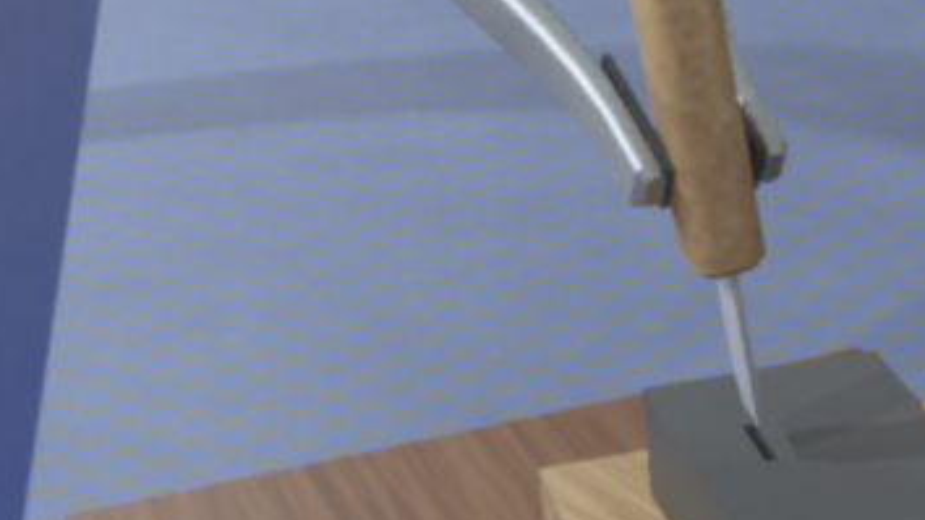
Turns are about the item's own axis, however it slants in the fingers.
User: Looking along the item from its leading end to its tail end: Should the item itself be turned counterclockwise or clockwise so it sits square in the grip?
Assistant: clockwise
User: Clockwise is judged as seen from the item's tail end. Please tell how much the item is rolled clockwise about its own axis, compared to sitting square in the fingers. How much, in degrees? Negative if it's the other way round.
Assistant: 12
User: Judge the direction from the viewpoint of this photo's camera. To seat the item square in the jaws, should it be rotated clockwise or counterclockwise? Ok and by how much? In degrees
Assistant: counterclockwise, 12°
